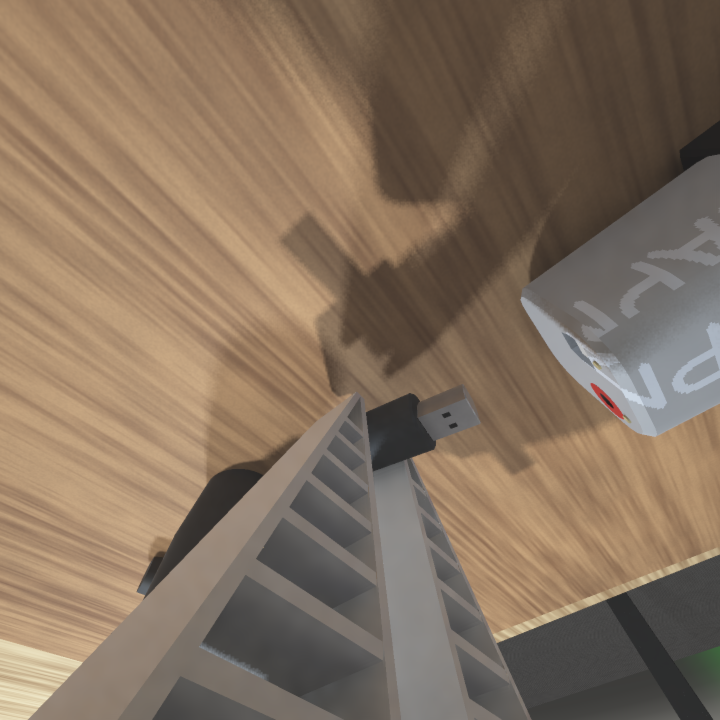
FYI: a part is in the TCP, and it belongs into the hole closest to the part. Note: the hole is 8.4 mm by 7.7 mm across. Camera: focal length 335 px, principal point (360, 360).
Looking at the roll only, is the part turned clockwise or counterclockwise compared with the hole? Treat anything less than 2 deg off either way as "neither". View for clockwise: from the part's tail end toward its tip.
counterclockwise
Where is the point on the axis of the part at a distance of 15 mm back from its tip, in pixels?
(413, 424)
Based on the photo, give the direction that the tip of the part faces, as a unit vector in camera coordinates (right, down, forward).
[0.84, -0.42, -0.35]
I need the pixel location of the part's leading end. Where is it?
(471, 401)
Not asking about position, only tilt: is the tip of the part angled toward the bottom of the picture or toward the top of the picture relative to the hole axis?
down
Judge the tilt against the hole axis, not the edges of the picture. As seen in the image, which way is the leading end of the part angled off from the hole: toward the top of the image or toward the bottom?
bottom
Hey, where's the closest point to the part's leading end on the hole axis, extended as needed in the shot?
(479, 410)
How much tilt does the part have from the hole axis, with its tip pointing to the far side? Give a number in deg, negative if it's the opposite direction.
-1
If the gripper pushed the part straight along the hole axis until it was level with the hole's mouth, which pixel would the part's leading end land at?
(570, 336)
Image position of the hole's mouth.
(577, 348)
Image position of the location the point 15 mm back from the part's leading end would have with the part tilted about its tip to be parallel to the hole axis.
(418, 435)
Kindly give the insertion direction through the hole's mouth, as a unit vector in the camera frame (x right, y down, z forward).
[0.76, -0.59, -0.28]
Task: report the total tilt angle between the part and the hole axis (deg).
11
